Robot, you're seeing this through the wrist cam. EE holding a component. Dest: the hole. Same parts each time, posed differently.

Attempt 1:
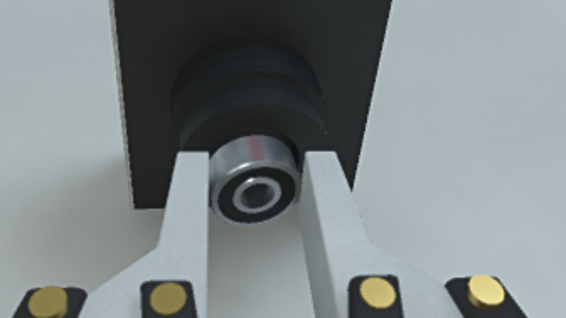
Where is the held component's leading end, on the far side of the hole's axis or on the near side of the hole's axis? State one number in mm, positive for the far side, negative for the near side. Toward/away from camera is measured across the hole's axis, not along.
-3.1
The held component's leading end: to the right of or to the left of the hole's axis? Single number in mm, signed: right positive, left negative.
-1.4
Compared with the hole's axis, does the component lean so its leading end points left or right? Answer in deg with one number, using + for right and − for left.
-5.6
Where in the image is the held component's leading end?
x=249, y=169
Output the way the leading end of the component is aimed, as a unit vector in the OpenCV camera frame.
[-0.22, -0.57, 0.80]

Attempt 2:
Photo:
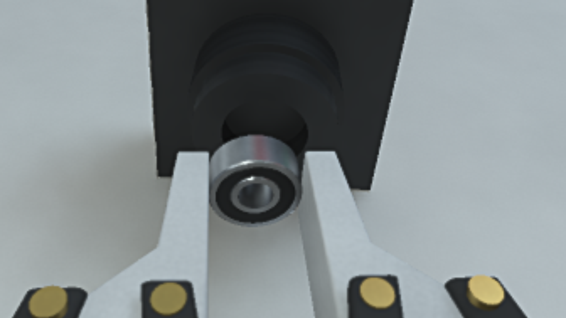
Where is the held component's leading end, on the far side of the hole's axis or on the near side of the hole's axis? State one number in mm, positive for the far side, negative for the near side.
0.1
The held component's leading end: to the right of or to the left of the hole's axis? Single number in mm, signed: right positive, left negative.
-1.9
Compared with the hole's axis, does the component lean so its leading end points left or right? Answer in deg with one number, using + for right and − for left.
-5.8
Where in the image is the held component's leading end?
x=253, y=169
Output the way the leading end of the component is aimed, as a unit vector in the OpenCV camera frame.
[-0.07, -0.56, 0.83]

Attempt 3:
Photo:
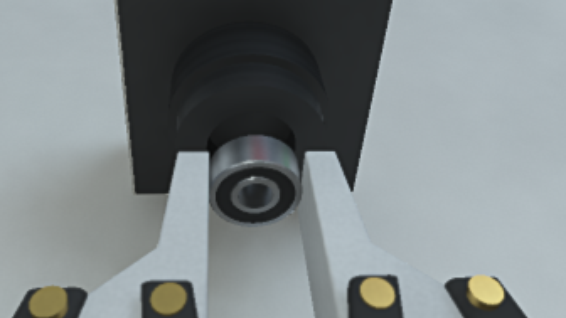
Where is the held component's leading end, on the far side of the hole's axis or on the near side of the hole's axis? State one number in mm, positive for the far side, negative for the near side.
0.0
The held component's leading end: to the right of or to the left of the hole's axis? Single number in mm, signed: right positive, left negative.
0.0
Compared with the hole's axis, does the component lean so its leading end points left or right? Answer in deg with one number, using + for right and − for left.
0.0
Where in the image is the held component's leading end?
x=253, y=169
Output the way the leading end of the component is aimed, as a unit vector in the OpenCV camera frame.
[-0.07, -0.56, 0.83]

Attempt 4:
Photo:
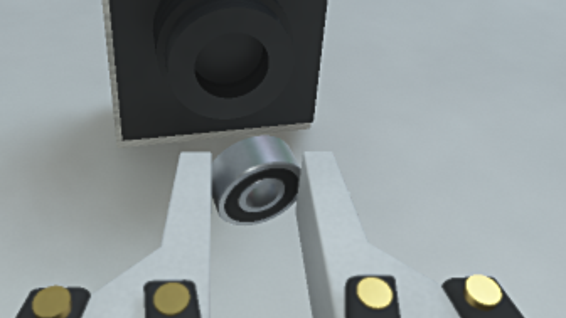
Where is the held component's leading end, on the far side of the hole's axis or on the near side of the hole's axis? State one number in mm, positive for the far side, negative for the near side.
2.5
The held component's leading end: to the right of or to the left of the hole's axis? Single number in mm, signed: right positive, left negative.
-3.6
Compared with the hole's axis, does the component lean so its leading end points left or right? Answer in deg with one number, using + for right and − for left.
-5.1
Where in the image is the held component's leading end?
x=249, y=168
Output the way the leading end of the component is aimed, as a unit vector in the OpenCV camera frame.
[-0.35, -0.61, 0.72]

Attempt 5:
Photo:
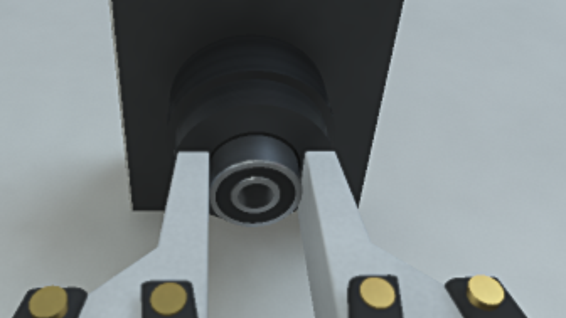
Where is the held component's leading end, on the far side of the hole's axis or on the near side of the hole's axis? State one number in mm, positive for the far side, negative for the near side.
0.3
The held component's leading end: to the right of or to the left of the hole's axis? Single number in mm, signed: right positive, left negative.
-0.1
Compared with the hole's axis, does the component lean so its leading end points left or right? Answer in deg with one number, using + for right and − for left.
0.0
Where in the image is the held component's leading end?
x=253, y=169
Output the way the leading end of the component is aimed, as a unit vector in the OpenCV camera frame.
[-0.07, -0.56, 0.83]
